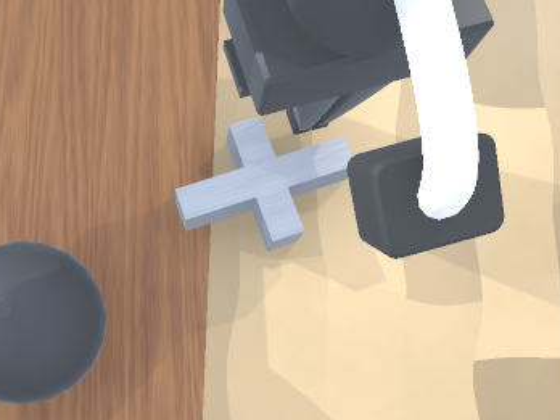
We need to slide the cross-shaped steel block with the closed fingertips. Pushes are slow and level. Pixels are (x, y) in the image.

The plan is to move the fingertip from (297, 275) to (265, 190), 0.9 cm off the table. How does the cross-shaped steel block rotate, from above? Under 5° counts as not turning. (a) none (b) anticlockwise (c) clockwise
a
